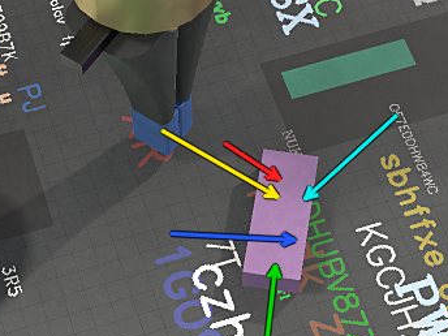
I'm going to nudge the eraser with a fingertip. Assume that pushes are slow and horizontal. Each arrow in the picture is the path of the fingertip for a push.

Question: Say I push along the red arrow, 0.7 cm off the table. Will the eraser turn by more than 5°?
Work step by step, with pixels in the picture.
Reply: The push goes from [225, 143] to [278, 178].
In the picture, it goes mostly right.
The center of mass is at [280, 220].
The push's line passes above the center of mass.
Pushing right, above the center of mass, turns it clockwise.
Answer: Yes.
